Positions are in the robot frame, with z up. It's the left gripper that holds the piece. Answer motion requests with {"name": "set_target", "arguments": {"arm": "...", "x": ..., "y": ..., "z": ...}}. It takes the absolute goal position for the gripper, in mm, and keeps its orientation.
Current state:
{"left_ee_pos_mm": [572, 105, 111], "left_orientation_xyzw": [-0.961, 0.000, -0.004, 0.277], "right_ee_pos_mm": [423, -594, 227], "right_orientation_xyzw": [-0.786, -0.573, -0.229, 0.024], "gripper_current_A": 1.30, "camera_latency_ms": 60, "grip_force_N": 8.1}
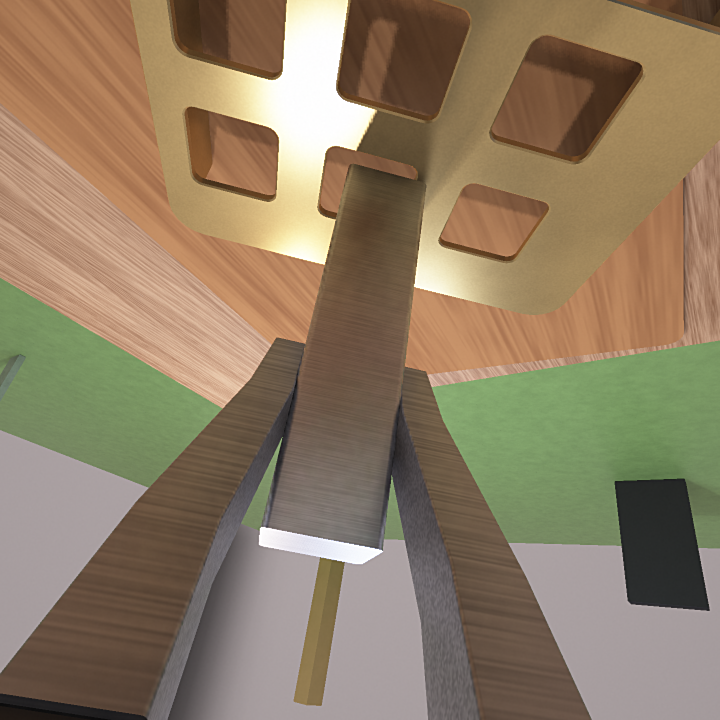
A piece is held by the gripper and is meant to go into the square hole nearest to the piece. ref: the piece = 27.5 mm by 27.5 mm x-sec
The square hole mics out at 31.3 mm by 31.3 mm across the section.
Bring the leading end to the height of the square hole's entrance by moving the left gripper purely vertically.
{"name": "set_target", "arguments": {"arm": "left", "x": 572, "y": 105, "z": 109}}
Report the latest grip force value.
8.1 N
